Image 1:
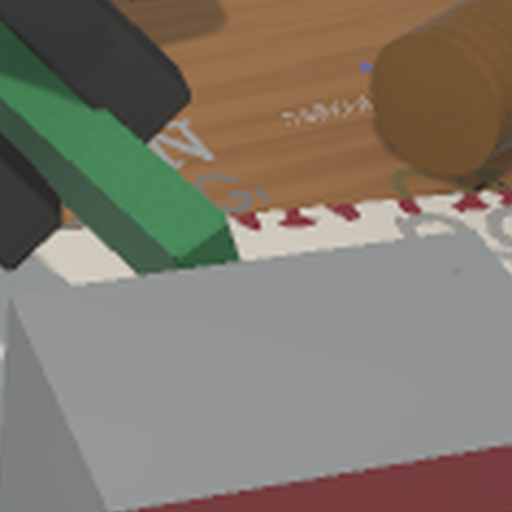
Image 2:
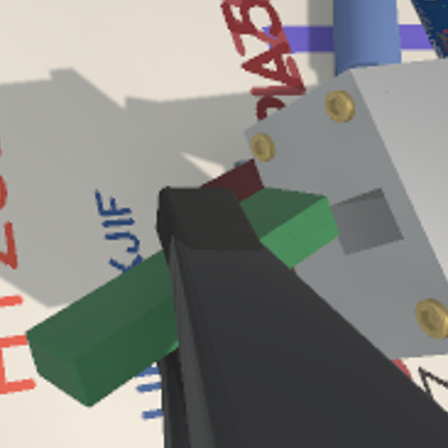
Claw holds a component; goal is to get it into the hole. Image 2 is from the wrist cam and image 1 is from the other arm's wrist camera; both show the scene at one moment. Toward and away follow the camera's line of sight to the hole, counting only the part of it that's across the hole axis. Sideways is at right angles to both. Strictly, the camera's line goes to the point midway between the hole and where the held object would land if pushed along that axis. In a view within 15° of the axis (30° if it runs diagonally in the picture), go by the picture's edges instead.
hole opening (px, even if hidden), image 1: (222, 367)
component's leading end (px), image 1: (216, 279)
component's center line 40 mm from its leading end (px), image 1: (15, 96)
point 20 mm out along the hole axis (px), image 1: (155, 252)
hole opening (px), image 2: (362, 222)
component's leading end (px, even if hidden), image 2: (303, 208)
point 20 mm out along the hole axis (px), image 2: (276, 239)
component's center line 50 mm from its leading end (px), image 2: (93, 343)
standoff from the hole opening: 12.7 mm
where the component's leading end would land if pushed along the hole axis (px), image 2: (356, 198)
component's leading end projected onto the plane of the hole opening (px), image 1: (261, 353)
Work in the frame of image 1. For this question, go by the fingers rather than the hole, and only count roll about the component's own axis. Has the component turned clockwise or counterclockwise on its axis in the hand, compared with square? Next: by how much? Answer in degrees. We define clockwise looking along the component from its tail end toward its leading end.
counterclockwise, 22°
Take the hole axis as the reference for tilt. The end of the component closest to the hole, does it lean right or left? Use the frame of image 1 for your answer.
It leans right.
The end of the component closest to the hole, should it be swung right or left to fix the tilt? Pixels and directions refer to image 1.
It should be swung left.
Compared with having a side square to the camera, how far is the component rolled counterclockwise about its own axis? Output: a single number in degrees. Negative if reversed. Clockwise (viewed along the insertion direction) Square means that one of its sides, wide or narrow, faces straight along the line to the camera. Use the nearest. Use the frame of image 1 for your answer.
18
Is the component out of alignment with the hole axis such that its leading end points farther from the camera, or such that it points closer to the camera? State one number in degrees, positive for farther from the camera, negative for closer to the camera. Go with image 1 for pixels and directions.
9
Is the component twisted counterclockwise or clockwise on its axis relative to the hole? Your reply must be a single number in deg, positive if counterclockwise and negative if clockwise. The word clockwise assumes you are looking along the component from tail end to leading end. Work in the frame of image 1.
-23
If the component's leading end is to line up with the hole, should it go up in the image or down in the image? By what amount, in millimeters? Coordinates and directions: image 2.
down, 4.3 mm
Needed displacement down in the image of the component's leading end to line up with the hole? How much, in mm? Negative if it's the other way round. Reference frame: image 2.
4.3
